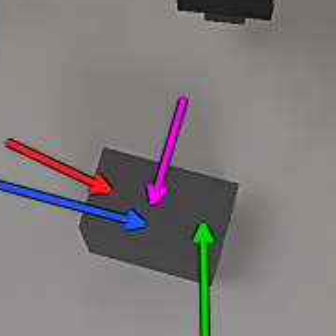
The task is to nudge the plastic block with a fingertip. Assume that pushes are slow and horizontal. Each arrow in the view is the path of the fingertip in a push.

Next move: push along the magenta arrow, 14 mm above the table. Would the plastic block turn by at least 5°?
Yes.
